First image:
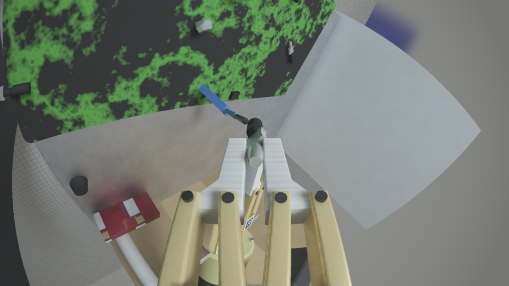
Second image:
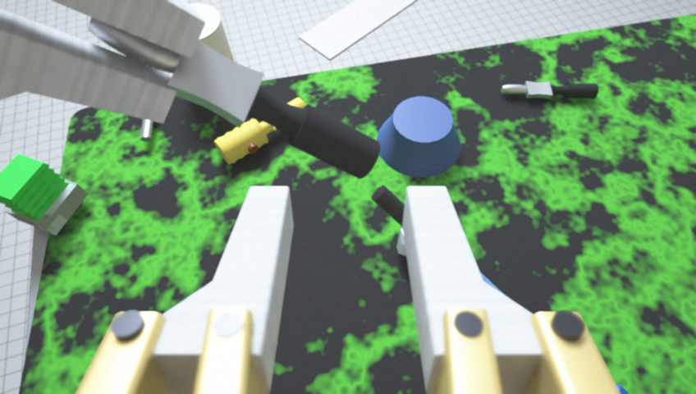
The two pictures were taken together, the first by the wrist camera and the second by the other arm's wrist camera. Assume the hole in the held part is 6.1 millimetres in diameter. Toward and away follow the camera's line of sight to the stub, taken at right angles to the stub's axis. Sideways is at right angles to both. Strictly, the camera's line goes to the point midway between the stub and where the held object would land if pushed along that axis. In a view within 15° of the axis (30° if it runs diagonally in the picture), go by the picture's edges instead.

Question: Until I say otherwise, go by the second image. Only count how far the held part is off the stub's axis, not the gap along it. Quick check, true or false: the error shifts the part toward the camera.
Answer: True
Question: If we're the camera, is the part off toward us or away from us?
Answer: toward us
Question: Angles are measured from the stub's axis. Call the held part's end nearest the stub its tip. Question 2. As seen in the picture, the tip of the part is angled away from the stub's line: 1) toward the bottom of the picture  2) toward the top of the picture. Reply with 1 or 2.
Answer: 2
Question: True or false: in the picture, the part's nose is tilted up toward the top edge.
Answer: True
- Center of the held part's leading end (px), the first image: (255, 124)
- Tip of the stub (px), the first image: (245, 121)
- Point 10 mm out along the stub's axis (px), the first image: (248, 122)
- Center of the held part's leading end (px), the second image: (368, 160)
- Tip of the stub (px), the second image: (378, 192)
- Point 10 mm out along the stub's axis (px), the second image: (354, 171)
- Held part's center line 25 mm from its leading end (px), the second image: (288, 119)
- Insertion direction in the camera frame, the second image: [0.70, 0.62, 0.35]
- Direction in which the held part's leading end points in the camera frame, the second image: [0.85, 0.40, 0.35]
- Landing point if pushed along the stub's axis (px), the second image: (392, 182)
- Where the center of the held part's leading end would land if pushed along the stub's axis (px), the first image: (251, 123)
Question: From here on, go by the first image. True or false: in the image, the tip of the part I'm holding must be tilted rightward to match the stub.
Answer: False
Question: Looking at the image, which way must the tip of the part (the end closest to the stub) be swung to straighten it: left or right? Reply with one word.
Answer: left
